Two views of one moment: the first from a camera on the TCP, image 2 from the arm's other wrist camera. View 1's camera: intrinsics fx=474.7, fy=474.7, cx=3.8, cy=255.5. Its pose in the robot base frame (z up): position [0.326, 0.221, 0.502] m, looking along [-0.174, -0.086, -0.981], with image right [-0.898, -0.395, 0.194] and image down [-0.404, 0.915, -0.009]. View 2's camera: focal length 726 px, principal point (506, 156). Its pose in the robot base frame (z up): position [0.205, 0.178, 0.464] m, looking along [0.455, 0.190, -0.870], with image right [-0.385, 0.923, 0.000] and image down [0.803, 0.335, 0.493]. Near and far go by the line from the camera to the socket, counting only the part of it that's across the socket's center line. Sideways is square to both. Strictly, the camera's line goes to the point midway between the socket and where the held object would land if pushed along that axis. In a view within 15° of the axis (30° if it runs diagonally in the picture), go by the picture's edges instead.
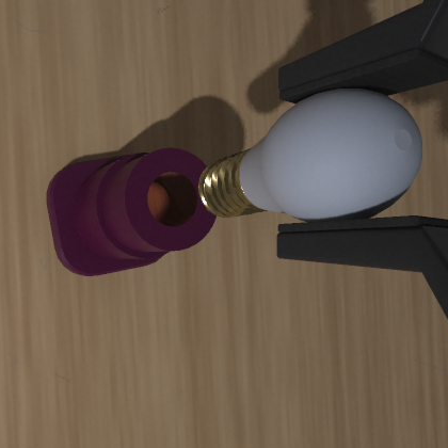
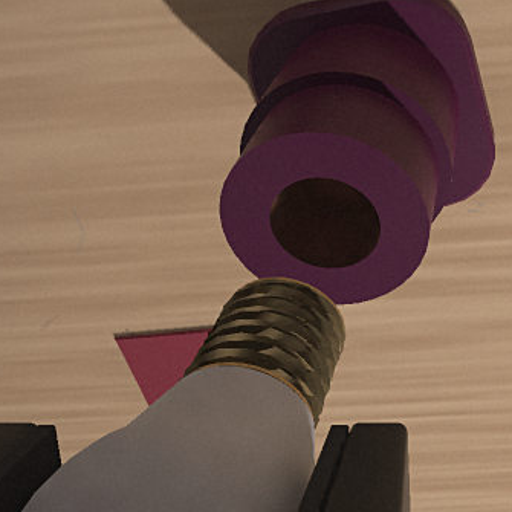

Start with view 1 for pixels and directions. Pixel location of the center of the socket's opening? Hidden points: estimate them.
(172, 199)
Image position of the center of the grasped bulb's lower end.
(222, 189)
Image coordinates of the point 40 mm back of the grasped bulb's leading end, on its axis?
(398, 141)
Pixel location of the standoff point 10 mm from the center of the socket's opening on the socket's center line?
(193, 194)
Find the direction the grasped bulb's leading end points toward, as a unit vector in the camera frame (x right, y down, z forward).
[-0.23, 0.05, 0.97]
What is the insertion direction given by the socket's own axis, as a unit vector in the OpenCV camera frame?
[-0.19, 0.01, 0.98]
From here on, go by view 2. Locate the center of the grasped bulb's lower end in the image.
(287, 323)
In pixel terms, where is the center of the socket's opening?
(325, 224)
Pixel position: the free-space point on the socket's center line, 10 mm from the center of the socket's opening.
(308, 270)
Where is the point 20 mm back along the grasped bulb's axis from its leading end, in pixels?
(216, 474)
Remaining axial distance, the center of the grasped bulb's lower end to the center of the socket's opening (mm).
20.4 mm
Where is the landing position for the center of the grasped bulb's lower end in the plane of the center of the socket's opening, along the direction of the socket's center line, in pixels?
(326, 220)
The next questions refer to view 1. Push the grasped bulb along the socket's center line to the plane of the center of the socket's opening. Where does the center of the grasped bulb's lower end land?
(175, 200)
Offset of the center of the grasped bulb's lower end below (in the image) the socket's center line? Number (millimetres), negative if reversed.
0.4
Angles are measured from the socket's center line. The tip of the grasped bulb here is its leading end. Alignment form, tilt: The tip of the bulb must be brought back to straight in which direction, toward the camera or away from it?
The tip must be brought back 3° away from the camera.
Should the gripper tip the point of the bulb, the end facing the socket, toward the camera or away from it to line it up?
Away from it
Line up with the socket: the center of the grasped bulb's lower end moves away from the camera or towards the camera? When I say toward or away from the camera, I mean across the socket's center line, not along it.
towards
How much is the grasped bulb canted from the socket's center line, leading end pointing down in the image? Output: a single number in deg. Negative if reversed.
2
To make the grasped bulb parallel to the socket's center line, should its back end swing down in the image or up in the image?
down
